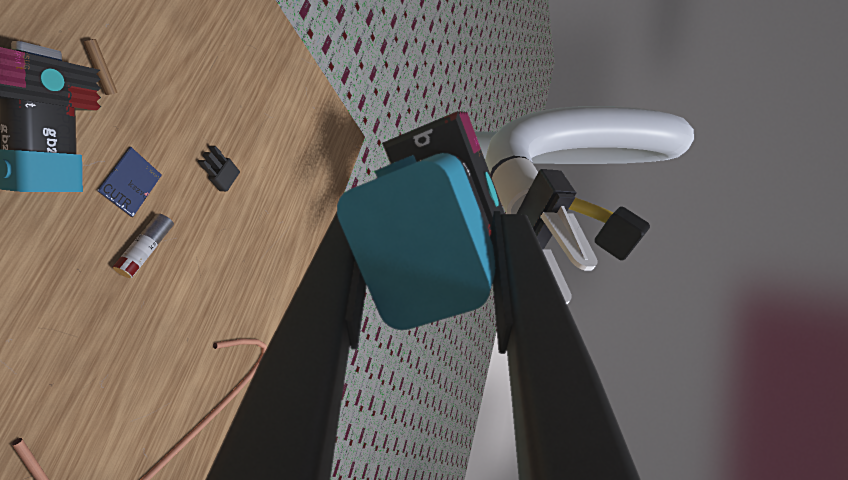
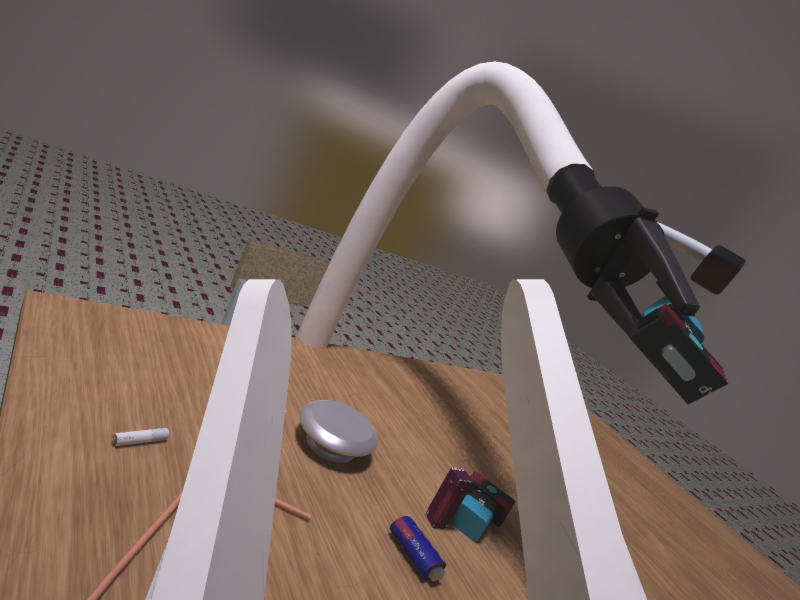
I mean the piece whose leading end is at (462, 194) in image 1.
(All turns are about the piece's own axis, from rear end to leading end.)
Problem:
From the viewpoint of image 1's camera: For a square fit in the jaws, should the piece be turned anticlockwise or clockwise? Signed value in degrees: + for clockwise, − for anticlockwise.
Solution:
23
